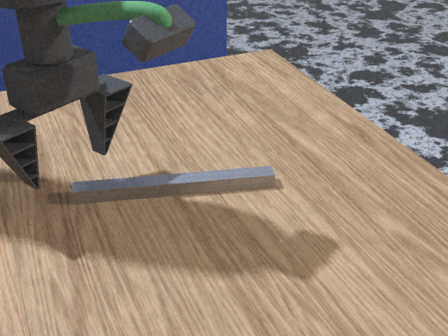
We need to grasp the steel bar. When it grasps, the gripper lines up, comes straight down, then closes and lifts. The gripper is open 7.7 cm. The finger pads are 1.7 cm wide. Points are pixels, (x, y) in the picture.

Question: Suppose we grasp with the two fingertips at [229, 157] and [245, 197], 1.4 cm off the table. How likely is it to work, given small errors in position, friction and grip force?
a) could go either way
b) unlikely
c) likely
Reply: a
